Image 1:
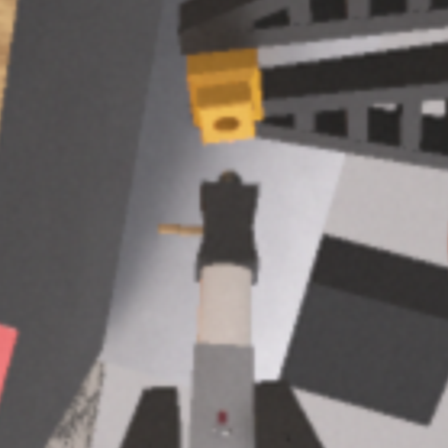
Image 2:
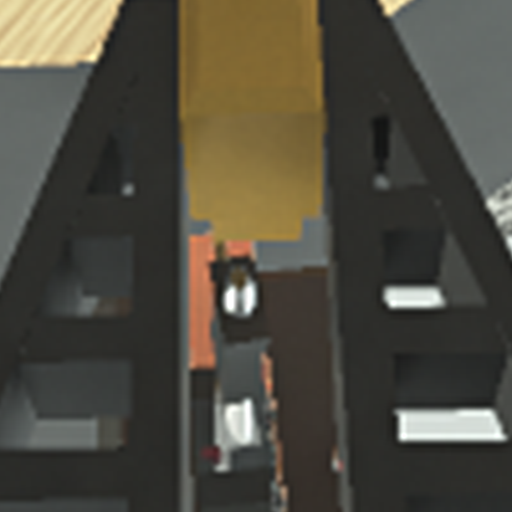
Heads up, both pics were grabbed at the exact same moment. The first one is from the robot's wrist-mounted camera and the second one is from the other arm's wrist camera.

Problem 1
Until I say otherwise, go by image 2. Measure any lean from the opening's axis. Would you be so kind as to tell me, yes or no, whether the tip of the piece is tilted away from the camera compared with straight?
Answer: No
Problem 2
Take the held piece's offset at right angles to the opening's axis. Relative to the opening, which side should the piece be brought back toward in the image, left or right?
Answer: Right
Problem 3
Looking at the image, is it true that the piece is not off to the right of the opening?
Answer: Yes
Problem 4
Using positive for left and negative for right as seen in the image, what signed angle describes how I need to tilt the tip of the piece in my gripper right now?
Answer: 2°
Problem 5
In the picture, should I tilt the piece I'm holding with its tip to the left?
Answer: Yes
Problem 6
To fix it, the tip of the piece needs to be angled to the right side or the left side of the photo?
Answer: It needs to be angled to the left side.
